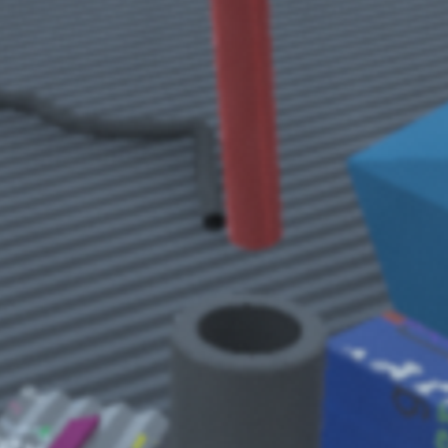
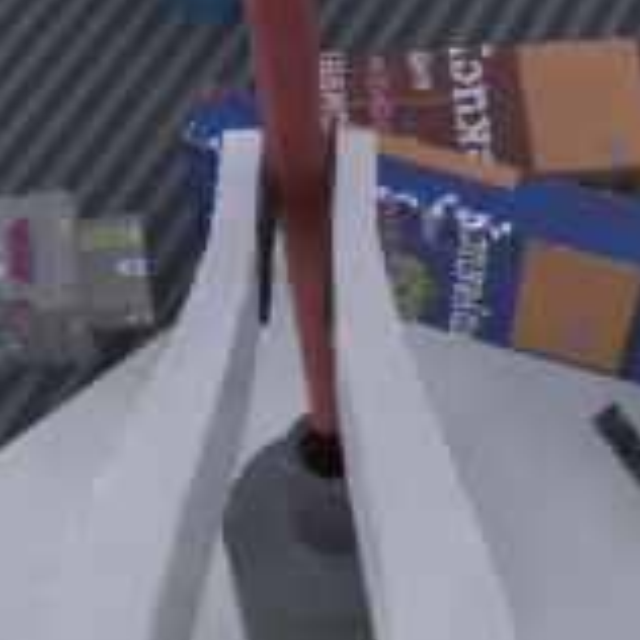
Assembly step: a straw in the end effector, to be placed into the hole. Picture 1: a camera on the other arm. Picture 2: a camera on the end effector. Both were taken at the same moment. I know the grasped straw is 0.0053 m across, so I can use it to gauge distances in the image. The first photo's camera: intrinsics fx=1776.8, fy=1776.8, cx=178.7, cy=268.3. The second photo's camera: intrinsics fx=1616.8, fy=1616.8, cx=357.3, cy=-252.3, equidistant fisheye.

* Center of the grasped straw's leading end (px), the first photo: (255, 234)
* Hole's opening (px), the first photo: (249, 328)
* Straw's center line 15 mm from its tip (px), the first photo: (246, 102)
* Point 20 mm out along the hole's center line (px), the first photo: (256, 144)
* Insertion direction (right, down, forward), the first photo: [-0.02, 0.89, 0.45]
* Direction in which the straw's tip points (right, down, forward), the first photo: [0.08, 0.81, 0.58]
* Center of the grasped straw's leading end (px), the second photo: (328, 417)
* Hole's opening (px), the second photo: (332, 449)
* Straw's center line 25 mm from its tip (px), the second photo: (323, 378)
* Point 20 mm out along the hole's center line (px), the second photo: (330, 399)
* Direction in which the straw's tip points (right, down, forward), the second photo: [0.01, 0.60, 0.80]
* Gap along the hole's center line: 9.9 mm
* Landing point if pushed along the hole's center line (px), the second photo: (329, 441)
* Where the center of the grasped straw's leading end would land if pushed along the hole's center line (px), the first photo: (252, 321)
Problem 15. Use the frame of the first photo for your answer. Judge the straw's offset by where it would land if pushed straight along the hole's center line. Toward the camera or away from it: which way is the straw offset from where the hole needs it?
Away
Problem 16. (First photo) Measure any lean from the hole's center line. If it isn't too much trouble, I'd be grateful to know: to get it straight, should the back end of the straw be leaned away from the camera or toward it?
Away
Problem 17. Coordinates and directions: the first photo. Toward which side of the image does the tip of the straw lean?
Right
